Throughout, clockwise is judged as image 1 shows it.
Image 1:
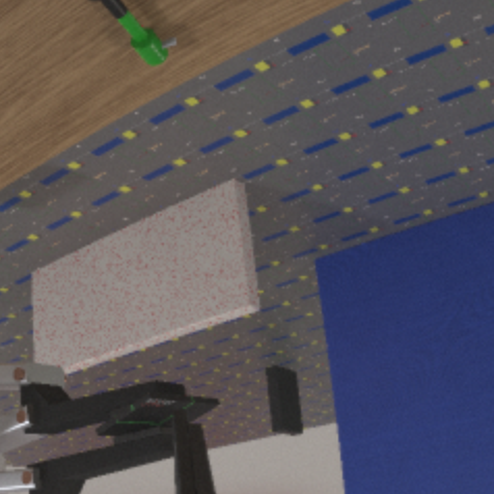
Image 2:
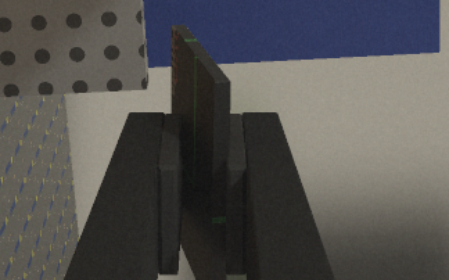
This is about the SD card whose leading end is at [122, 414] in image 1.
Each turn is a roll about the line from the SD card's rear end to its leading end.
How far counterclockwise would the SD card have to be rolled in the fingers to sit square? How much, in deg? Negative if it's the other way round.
-15.0
